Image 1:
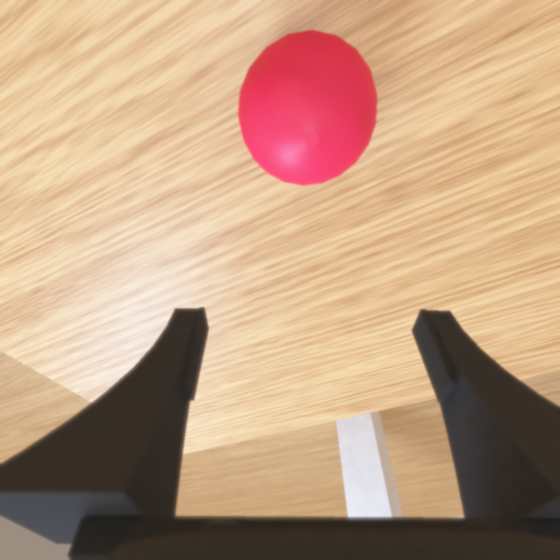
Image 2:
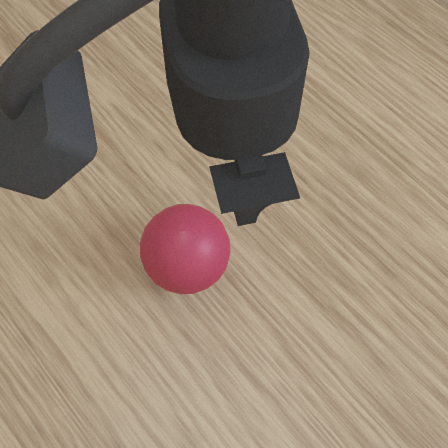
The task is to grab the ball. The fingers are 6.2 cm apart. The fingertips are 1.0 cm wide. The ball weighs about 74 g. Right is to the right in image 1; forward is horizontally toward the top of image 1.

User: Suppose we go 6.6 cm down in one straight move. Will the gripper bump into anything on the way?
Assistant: No.
